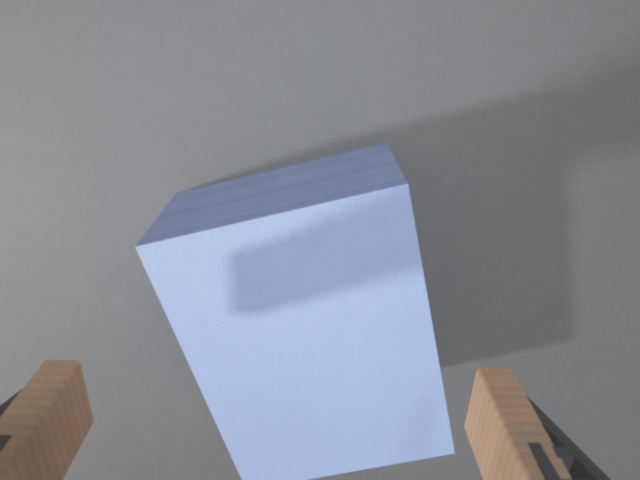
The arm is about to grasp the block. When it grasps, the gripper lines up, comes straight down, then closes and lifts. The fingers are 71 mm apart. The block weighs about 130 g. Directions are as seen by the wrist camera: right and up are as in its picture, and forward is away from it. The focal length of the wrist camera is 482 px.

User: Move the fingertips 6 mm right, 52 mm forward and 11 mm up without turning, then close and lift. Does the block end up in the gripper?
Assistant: Yes.

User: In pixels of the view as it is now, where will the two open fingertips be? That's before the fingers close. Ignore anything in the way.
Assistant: [195, 299] and [435, 304]

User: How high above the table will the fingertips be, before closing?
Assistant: 3 mm

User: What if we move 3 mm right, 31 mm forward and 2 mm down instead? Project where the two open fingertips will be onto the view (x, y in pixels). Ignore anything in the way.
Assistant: [161, 362] and [444, 367]
